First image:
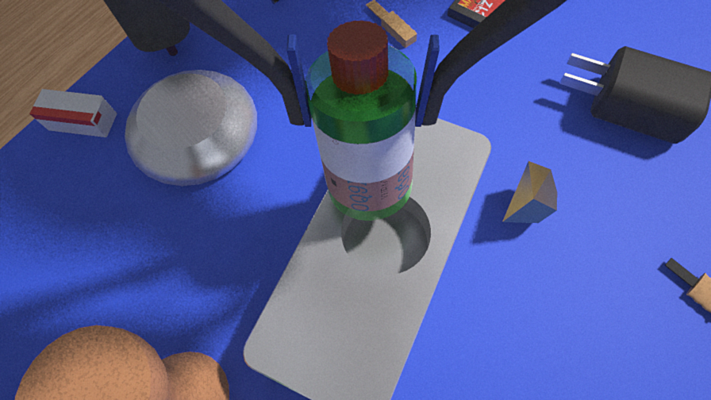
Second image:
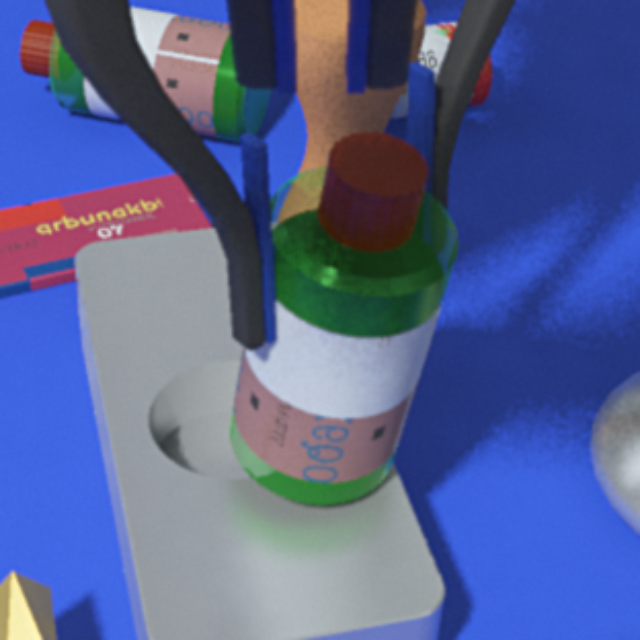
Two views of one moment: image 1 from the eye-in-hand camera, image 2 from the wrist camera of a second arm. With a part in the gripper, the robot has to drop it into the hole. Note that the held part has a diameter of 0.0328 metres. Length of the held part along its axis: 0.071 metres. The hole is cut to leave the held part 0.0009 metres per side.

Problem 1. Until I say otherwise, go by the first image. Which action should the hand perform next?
Swing the part's upper end 8.3° to the near side, pivoting on its bottom. Move the part 6.0 mm right and 17.4 mm to the near side. Then slide it straight in.
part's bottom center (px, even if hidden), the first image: x=370, y=186
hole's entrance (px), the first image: x=385, y=231
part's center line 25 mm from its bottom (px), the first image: x=366, y=147
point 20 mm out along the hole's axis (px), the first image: x=386, y=211
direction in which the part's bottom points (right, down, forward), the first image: [0.06, 0.53, 0.84]
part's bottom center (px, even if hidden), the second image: x=310, y=443
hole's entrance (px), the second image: x=233, y=417
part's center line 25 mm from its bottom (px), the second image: x=331, y=357
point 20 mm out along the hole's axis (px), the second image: x=234, y=342
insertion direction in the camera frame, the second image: [-0.05, 0.78, 0.63]
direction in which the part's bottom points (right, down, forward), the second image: [-0.16, 0.71, 0.69]
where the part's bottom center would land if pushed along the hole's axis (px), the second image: x=310, y=454
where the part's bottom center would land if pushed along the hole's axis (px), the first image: x=370, y=189
